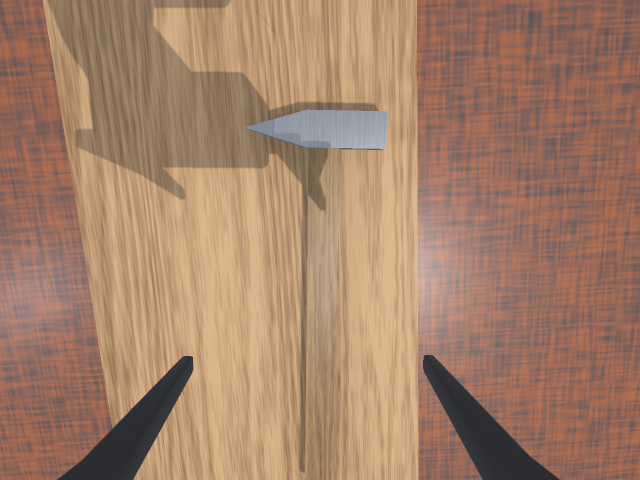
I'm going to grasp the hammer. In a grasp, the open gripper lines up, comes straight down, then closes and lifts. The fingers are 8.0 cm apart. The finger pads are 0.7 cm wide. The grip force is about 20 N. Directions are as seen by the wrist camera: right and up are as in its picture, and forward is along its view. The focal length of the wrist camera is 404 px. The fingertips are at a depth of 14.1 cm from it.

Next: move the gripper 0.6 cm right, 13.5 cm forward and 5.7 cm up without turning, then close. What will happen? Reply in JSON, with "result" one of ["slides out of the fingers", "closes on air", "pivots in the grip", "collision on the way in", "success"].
{"result": "success"}

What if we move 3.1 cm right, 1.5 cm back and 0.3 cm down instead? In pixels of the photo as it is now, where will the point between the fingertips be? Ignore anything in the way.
[405, 387]

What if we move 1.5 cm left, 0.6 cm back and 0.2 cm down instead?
[262, 372]

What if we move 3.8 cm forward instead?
[311, 336]

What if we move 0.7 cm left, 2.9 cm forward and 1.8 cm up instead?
[295, 298]
